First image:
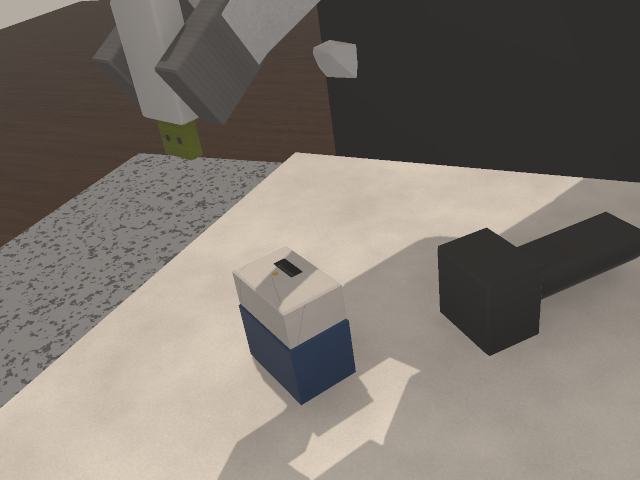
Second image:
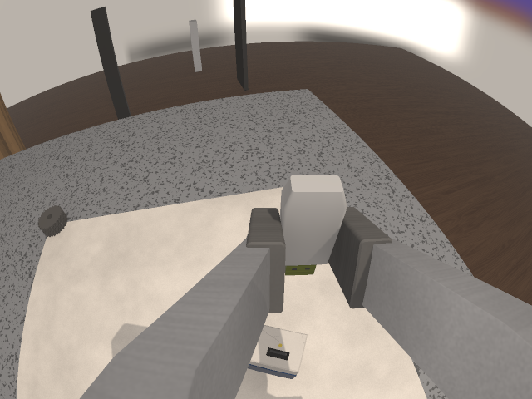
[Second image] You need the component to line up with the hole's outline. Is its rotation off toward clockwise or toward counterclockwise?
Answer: It's off toward counterclockwise.
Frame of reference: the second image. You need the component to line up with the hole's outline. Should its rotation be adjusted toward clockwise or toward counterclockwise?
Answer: It should be adjusted toward clockwise.
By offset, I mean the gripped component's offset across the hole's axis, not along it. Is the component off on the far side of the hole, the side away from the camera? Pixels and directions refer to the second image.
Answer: Yes
